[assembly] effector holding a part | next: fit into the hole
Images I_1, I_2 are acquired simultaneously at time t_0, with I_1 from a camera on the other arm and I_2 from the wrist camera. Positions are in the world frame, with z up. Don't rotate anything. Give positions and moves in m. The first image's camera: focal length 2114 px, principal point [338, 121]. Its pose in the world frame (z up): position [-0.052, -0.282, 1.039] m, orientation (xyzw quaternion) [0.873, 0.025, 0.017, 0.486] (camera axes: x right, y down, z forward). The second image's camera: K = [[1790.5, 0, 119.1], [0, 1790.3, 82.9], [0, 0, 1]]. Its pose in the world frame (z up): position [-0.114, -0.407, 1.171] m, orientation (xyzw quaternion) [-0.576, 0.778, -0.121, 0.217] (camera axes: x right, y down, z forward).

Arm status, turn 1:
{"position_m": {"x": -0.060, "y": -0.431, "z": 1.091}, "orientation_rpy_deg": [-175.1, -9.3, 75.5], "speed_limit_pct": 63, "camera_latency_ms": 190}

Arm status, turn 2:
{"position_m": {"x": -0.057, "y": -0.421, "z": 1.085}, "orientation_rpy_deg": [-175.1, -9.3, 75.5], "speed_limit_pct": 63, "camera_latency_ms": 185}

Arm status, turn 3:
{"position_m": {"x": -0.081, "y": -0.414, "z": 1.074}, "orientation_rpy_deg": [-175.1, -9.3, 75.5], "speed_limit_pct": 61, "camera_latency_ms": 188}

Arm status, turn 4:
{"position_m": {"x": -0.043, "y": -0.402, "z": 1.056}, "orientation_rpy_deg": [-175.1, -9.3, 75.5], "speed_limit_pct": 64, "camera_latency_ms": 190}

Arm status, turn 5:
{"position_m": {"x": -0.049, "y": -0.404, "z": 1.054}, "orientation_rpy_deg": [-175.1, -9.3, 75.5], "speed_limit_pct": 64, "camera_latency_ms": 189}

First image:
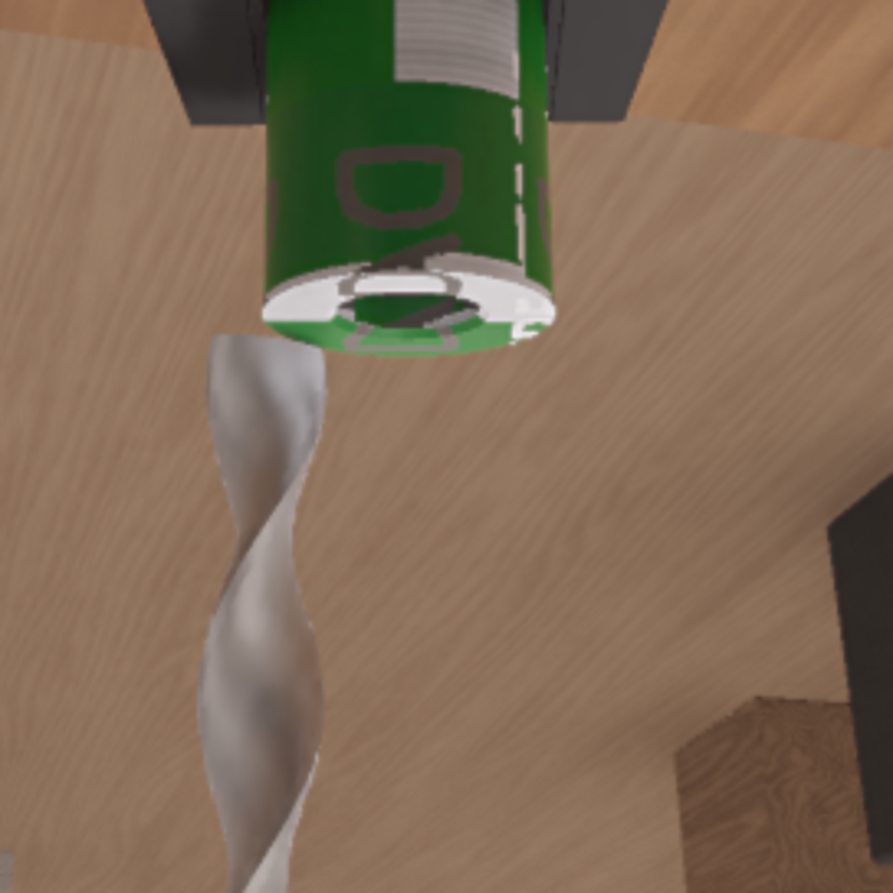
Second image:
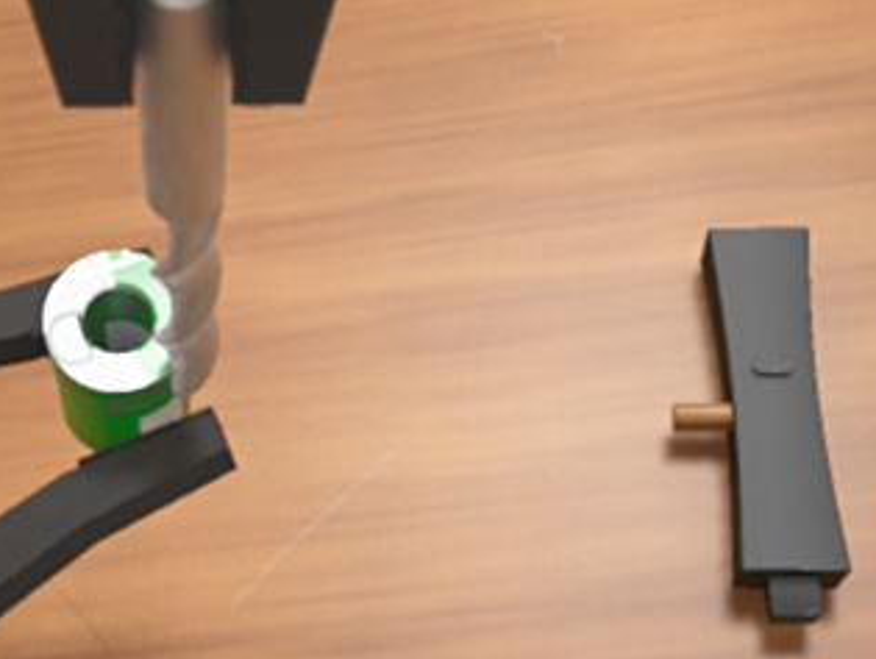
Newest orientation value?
[-175.1, -9.3, 75.5]
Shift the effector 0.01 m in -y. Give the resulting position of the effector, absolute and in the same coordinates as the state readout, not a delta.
{"x": -0.049, "y": -0.414, "z": 1.054}
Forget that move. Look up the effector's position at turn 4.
{"x": -0.043, "y": -0.402, "z": 1.056}
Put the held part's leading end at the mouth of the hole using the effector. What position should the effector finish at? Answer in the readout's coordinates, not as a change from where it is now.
{"x": -0.041, "y": -0.398, "z": 1.055}
